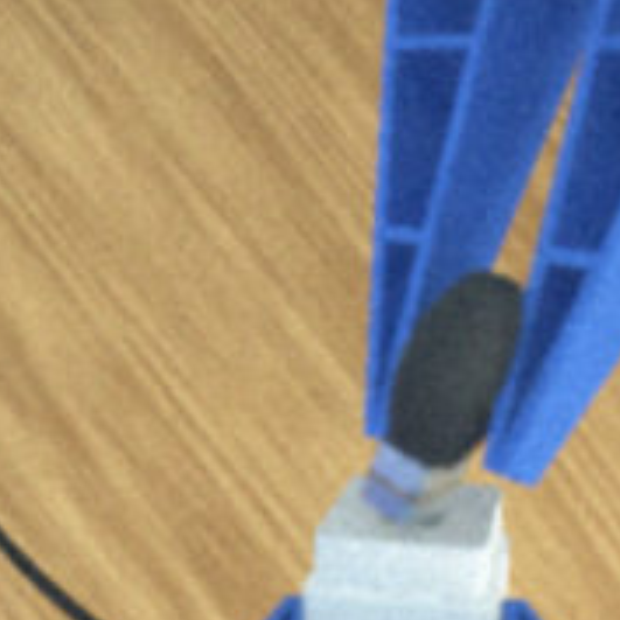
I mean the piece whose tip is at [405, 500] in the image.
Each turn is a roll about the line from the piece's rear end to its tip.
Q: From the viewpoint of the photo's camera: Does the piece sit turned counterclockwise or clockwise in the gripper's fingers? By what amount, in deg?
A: Counterclockwise, 11°
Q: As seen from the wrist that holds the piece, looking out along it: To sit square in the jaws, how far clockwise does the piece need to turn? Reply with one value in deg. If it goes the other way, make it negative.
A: +11
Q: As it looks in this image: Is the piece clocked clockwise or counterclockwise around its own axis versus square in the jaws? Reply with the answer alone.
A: Counterclockwise
